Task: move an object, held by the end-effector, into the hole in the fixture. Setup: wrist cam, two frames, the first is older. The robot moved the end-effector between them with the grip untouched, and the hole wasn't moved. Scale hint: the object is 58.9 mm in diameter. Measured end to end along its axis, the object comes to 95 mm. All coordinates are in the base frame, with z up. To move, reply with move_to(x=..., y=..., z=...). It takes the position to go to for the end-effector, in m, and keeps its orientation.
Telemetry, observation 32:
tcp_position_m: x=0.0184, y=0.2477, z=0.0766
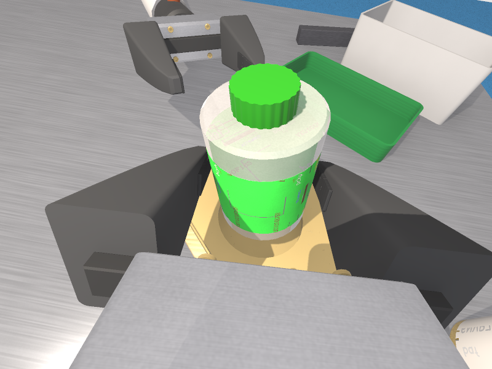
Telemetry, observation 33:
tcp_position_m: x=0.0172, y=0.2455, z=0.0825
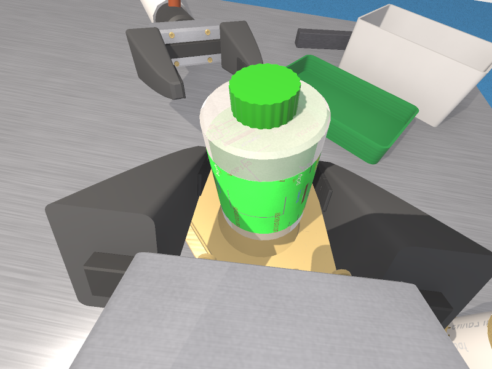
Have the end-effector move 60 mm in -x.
move_to(x=-0.0428, y=0.2455, z=0.0825)
